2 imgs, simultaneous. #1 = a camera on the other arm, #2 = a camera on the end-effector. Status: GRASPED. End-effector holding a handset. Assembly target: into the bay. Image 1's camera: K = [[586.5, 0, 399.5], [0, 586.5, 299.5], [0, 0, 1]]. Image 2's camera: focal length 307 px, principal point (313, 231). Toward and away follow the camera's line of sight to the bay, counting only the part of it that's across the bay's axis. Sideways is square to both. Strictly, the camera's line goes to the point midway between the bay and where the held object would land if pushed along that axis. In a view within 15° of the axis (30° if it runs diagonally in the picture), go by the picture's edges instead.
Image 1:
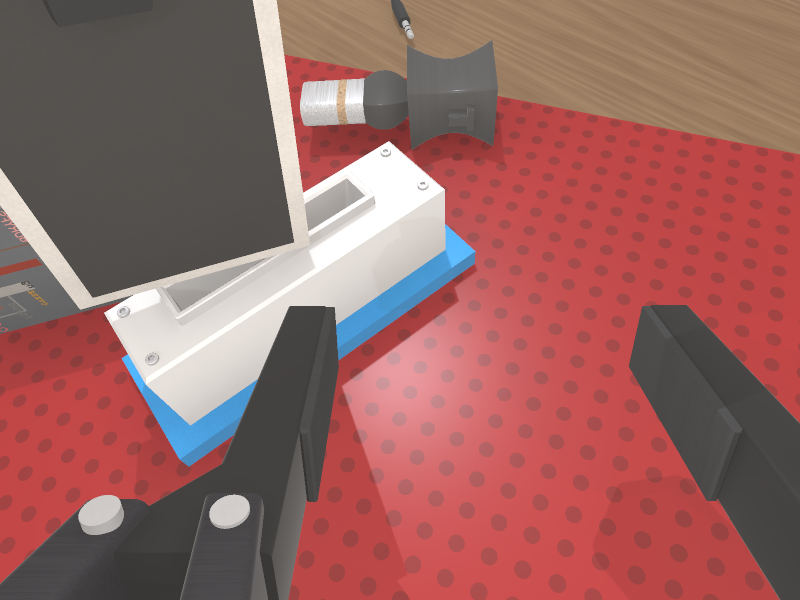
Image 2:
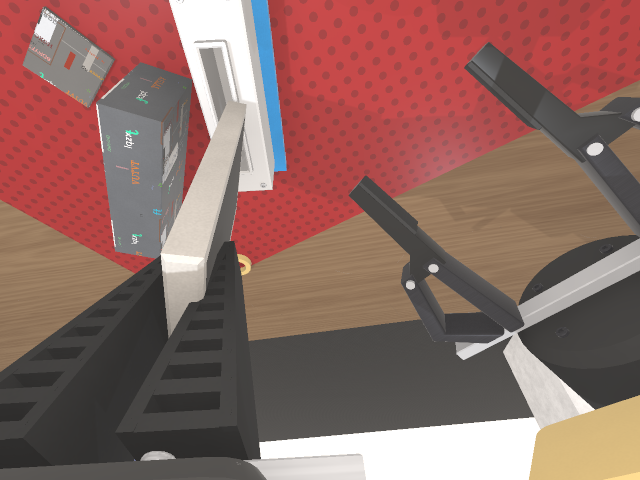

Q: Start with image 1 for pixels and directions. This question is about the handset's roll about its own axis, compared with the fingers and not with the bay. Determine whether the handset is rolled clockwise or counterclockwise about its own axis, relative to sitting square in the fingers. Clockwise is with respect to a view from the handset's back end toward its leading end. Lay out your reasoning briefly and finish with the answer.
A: Across its leading end, its midline runs from (84, 297) to (302, 237)
Square in the fingers, that would run from (92, 320) to (290, 219)
So it's rolled about 16° clockwise
Answer: Clockwise
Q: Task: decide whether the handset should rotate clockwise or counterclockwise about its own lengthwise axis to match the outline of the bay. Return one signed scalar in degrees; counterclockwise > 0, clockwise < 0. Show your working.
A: Across its leading end, its midline runs from (84, 297) to (302, 237)
Matched to the bay, that would run from (92, 321) to (290, 218)
So it's rolled about 16° clockwise
Answer: +16
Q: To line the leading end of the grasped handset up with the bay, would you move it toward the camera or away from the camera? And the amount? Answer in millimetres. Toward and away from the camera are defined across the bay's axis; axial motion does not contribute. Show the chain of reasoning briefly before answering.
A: Image 1: leading end at (198, 266), bay at (268, 238)
Image 2: leading end at (233, 160), bay at (227, 119)
Let g be the gap along the axis, d the offset away from image 1's camera, and s the offset to the right in image 1
s ≈ -24.0 mm
In image 1 it looks -0.1 mm out along the axis: 0.66 g + 0.75 d + 0.07 s = -0.1
In image 2 it looks 11.0 mm across the axis (right is positive): -0.93 d - 0.38 s = 11.0
Solving: g = 4.7 mm, d = -2.0 mm
Answer: 2.0 mm away
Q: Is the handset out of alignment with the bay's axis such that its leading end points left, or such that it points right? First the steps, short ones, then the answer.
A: Leading end at (198, 266)
50 mm back along its center line: (148, 145)
If it were straight, that would be at (124, 149)
The difference has a component of 23.9 px right
At about 4.22 px/mm, that's 23.9 / 4.22 = 5.7 mm
Its back end leans asin(5.7 / 50) = 7° that way, so its leading end points left
Answer: Left
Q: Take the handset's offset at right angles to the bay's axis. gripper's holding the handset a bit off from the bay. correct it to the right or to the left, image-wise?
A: to the right
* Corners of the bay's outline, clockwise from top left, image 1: (164, 286), (346, 176), (364, 193), (179, 309)
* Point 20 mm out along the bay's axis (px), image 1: (251, 198)
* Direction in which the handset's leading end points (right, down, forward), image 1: [-0.04, 0.55, 0.83]
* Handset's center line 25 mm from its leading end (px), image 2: (227, 180)
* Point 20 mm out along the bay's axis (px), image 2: (221, 136)
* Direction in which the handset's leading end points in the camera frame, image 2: [-0.08, -0.63, 0.77]
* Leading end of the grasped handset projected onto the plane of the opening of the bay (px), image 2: (234, 156)
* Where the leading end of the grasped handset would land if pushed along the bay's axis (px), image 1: (203, 275)
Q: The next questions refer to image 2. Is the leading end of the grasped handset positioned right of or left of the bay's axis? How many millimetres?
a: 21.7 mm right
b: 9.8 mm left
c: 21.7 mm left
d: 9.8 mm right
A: d
